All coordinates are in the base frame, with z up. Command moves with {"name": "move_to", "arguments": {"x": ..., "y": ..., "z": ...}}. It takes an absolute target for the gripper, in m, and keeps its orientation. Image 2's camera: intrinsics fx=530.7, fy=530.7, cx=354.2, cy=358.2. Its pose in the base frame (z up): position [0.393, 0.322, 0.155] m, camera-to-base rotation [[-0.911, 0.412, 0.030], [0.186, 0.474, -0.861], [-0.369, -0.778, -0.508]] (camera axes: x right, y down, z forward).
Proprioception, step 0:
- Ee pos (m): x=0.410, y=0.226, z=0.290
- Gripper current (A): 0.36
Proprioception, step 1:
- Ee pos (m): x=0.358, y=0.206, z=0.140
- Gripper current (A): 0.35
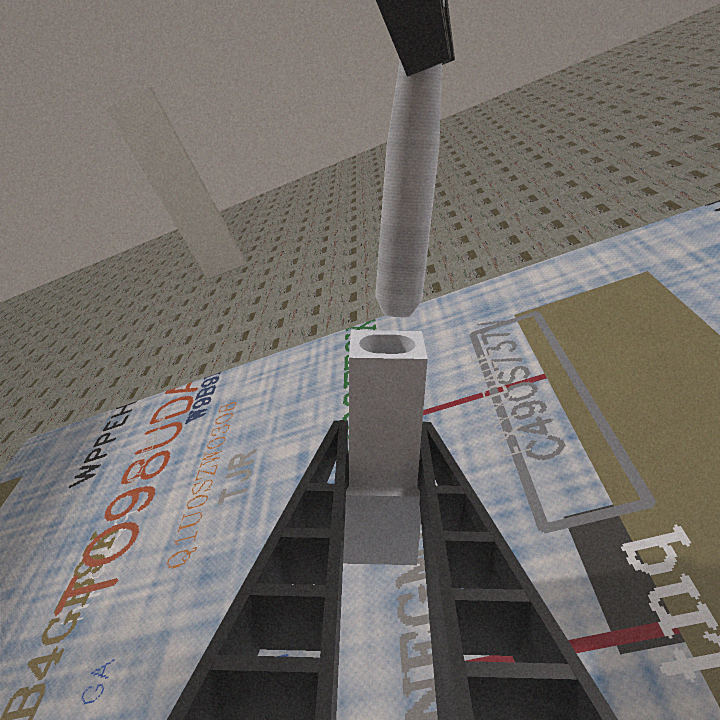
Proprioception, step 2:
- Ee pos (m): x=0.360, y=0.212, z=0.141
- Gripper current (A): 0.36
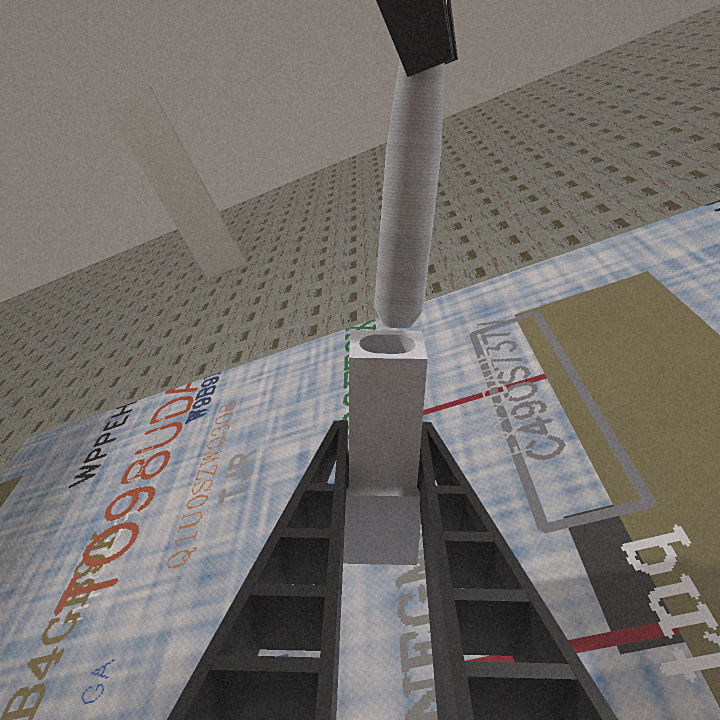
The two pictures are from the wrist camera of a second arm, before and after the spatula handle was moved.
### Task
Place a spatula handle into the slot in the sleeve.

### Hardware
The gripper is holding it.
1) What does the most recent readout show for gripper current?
0.36 A

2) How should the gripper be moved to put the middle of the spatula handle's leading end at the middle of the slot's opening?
{"name": "move_to", "arguments": {"x": 0.364, "y": 0.216, "z": 0.140}}
